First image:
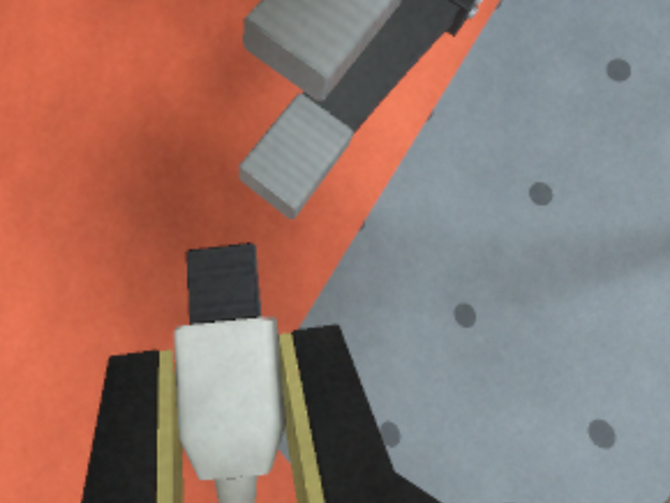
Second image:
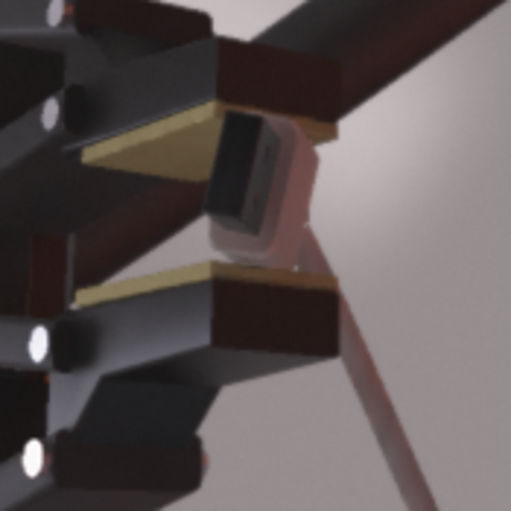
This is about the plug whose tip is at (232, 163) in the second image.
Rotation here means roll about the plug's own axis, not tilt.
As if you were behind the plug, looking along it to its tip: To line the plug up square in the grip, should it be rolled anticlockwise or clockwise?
Clockwise
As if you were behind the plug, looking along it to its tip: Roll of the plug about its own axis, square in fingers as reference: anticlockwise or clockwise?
Anticlockwise
